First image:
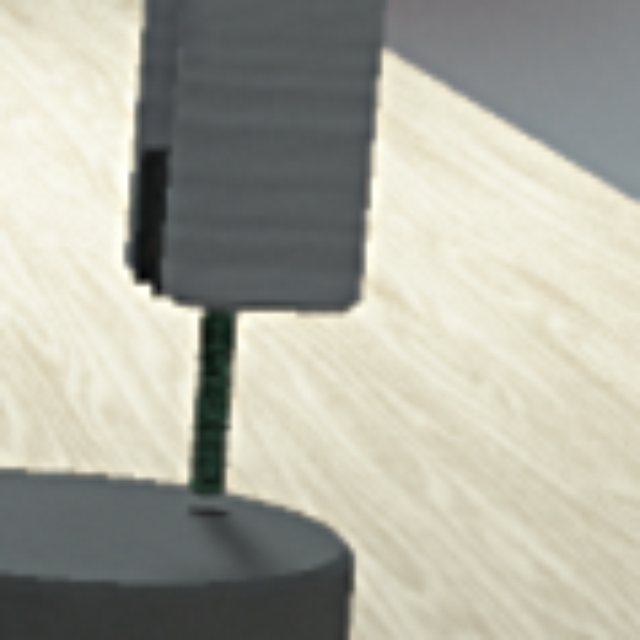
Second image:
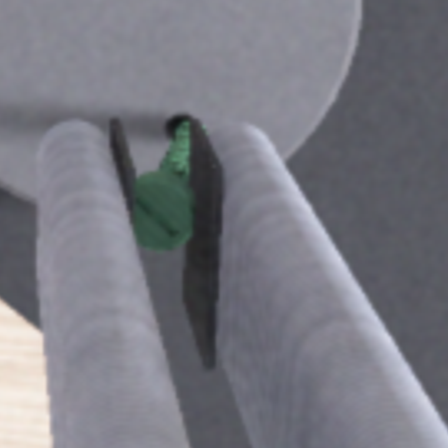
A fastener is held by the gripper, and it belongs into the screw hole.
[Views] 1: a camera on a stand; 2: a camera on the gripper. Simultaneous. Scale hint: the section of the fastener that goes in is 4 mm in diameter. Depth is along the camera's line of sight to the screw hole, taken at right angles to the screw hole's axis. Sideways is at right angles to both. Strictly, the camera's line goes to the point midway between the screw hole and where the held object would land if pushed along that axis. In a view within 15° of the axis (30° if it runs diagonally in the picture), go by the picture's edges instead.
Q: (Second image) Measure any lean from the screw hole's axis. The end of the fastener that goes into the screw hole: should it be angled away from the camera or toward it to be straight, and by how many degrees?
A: Toward the camera, 11°

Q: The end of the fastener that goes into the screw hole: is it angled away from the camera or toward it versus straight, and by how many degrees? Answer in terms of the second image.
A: Away from the camera, 11°

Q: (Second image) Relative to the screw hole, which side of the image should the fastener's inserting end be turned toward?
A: Left

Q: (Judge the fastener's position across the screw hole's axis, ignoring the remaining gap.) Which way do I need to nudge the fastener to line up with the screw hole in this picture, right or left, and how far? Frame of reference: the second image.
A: Left, 0.9 mm

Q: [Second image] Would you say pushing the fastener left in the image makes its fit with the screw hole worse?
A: No
